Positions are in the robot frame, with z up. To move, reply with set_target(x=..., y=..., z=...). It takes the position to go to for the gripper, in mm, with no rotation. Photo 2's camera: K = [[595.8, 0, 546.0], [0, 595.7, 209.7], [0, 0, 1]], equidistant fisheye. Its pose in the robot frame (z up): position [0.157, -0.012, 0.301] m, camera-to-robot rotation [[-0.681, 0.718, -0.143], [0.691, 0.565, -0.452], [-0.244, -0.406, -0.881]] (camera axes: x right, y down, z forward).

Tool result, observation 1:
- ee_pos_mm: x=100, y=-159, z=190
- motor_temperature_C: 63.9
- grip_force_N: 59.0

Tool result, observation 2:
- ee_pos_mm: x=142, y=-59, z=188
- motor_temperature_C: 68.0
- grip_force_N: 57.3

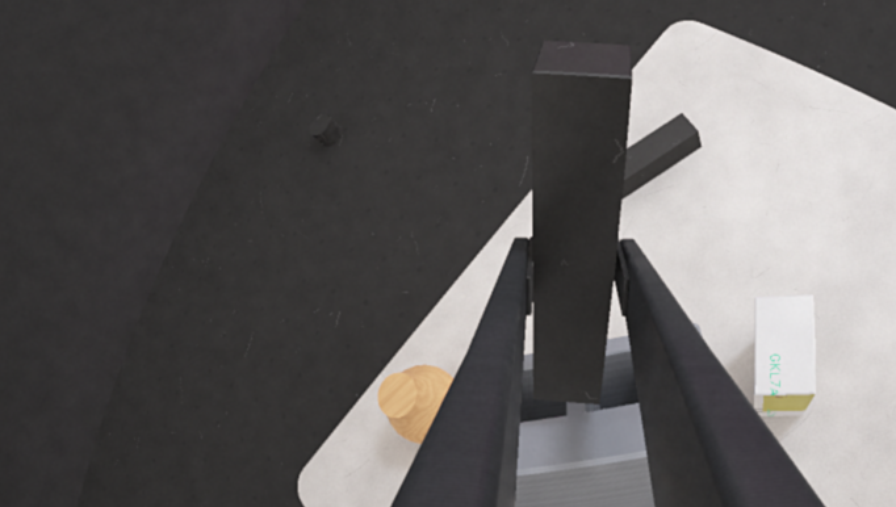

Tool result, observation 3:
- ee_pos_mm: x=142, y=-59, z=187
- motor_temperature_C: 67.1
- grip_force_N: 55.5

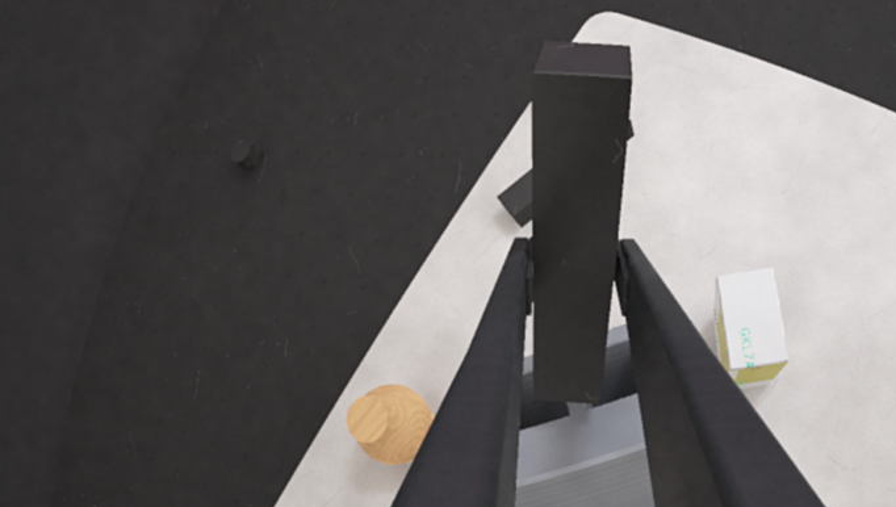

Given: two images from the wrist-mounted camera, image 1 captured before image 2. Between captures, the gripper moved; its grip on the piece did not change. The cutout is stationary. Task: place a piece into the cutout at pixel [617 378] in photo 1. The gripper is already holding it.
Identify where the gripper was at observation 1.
x=100, y=-159, z=190
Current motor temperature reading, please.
67.1 C
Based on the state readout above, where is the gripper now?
x=142, y=-59, z=187
